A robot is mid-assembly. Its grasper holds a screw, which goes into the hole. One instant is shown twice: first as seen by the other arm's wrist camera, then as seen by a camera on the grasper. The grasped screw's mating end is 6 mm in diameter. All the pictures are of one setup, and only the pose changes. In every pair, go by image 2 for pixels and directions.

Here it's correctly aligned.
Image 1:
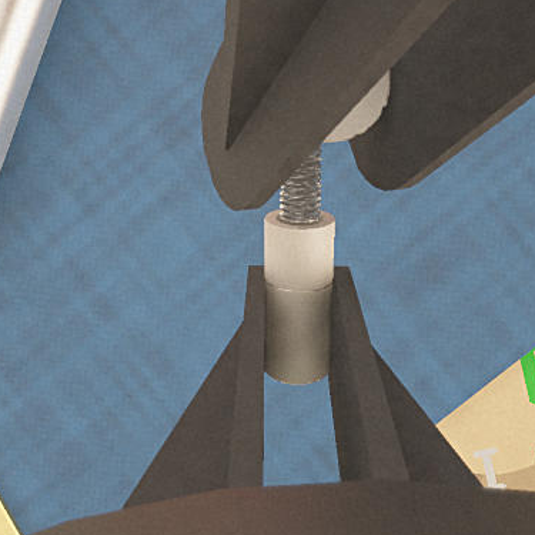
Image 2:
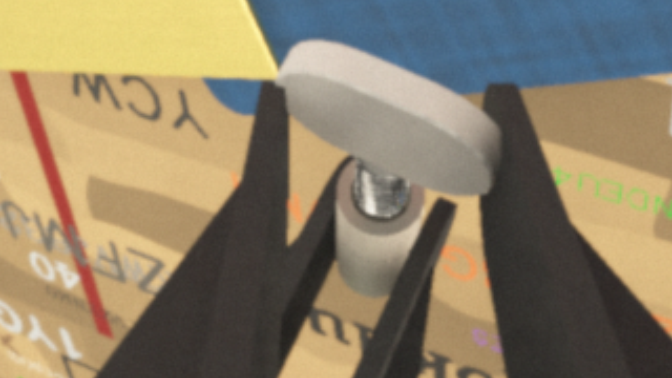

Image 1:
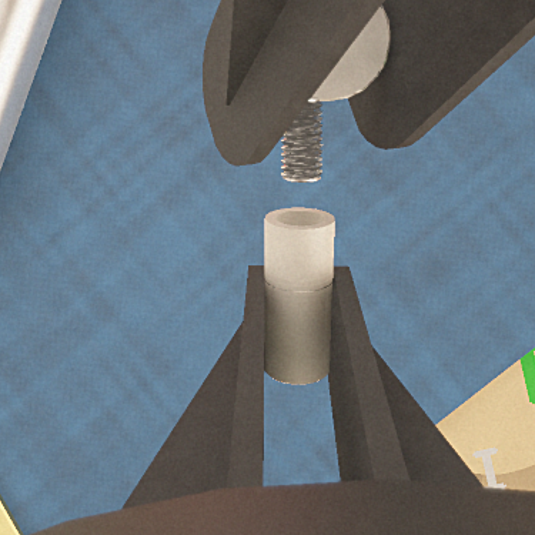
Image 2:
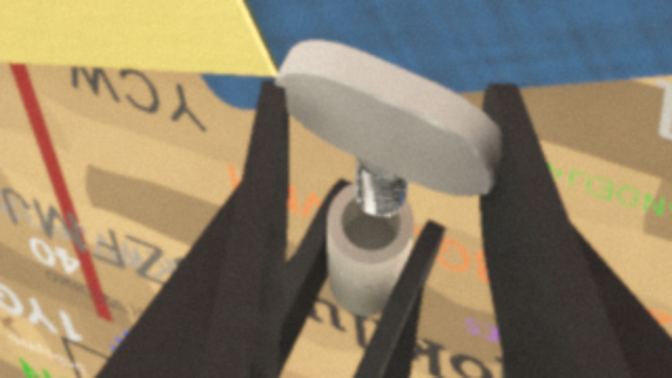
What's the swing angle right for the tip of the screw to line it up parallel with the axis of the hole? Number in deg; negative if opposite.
0

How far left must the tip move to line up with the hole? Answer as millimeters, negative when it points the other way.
0.8

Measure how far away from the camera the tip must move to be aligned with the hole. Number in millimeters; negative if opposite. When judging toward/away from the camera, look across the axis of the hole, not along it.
-1.7

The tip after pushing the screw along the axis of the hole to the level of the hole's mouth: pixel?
[379, 208]

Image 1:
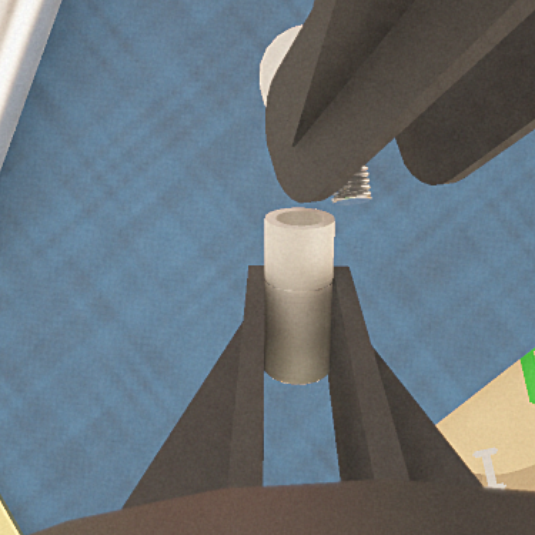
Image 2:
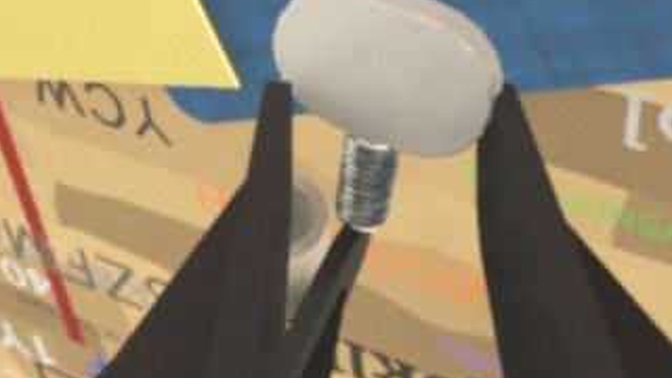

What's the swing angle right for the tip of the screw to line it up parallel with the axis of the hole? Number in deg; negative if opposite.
7

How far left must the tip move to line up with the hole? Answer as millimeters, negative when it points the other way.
8.5

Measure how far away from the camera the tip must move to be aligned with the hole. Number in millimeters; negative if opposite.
0.5

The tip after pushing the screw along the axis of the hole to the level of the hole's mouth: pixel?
[360, 217]

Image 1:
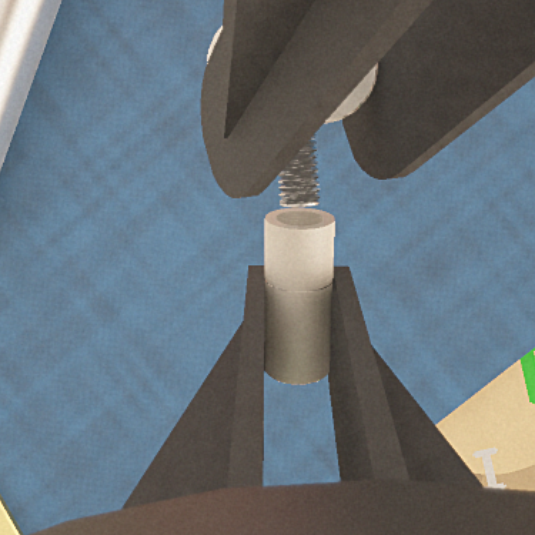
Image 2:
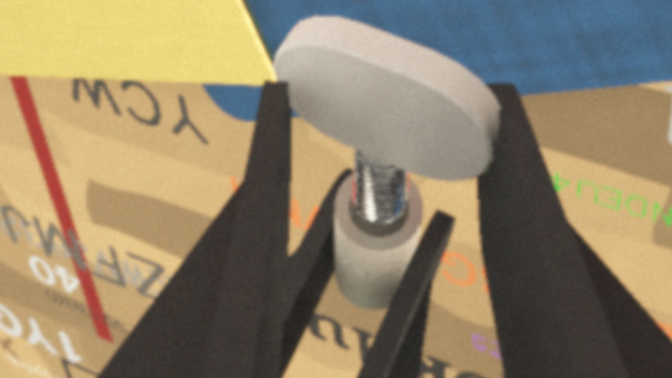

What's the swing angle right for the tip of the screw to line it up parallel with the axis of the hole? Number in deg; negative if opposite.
-1

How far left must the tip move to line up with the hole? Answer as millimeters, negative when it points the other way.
0.0

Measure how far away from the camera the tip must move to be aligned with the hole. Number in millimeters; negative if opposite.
0.0

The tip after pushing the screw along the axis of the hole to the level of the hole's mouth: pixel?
[379, 207]
